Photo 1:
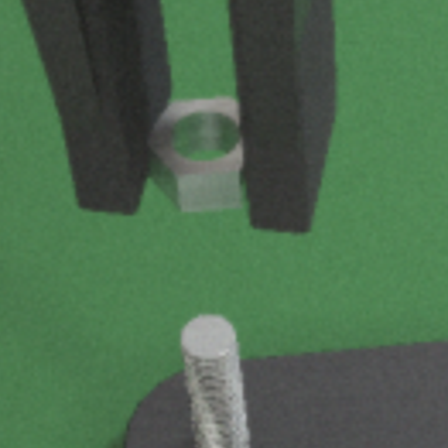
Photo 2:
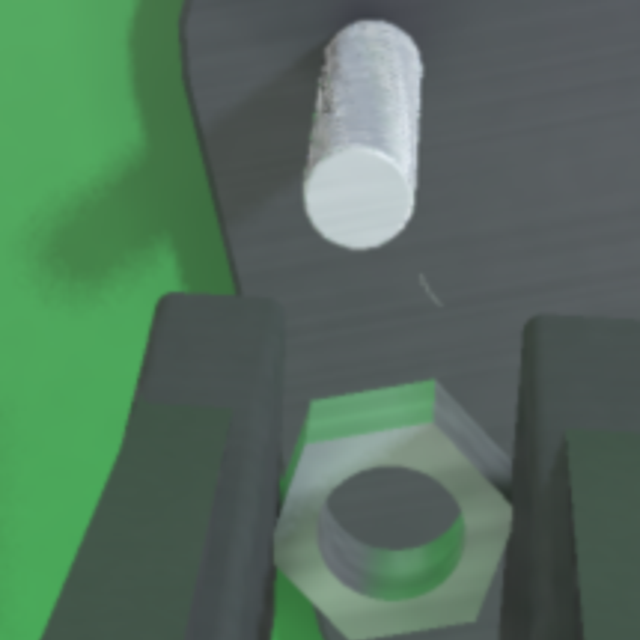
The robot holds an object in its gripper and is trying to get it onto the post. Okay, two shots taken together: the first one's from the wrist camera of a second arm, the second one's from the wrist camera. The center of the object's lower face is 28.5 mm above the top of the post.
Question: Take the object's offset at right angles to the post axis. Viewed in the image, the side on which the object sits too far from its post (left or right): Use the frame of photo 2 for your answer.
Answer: Right
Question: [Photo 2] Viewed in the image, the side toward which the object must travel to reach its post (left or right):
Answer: Left
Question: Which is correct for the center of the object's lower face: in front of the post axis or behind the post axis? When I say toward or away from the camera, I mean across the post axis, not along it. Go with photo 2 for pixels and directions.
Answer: Behind
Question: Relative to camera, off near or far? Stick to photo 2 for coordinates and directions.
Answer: Far
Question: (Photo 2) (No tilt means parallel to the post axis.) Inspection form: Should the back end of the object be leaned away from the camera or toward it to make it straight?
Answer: The back end should be leaned 3° away from the camera.
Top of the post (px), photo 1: x=207, y=336
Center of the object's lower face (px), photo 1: x=209, y=175
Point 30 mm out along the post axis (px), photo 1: x=181, y=144
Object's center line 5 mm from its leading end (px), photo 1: x=204, y=136
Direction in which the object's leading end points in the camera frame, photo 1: [-0.03, 0.62, 0.78]
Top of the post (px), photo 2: x=358, y=199
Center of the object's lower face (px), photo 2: x=395, y=485
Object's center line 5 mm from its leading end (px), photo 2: x=391, y=533
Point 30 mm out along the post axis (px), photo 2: x=331, y=455
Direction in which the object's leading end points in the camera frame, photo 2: [0.04, -0.41, 0.91]
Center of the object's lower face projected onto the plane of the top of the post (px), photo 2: x=409, y=239
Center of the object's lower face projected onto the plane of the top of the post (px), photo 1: x=231, y=355
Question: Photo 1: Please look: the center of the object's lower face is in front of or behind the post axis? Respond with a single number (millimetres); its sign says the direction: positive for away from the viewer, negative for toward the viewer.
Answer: -2.8
